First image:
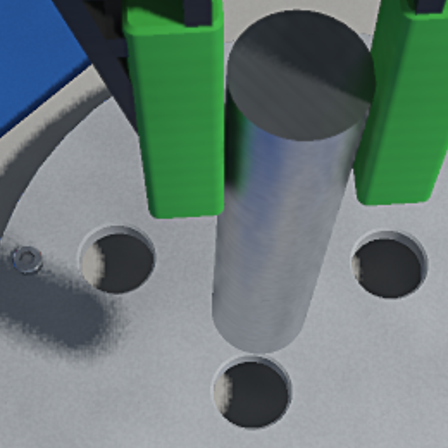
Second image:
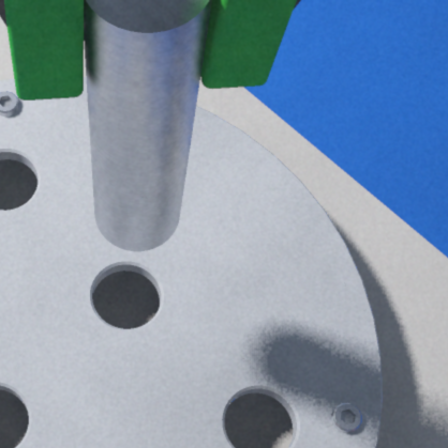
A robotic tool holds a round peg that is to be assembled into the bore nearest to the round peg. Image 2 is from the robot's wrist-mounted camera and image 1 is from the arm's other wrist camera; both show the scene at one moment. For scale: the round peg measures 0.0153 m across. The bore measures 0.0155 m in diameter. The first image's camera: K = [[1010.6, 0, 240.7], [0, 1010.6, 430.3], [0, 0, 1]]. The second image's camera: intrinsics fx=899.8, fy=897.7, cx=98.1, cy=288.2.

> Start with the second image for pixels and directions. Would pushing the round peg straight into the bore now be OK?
Yes. It's lined up and straight, so slide it straight in.
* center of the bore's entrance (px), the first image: (251,390)
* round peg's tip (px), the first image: (258,309)
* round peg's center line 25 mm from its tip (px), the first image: (271,240)
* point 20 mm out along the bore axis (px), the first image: (254,358)
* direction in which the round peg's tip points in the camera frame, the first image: [-0.05, 0.26, 0.96]
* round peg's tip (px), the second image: (137,212)
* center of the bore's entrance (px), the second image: (126,295)
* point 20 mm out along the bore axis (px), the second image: (131,261)
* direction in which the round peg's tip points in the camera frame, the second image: [0.02, 0.35, 0.94]
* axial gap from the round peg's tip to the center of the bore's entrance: 44 mm
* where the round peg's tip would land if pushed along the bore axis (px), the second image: (126,295)
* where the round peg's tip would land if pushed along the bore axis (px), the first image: (251,390)

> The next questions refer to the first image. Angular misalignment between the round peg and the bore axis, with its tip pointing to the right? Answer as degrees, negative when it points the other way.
-2.0

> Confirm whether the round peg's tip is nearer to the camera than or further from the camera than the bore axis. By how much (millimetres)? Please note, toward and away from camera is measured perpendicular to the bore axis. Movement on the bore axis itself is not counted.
0 mm
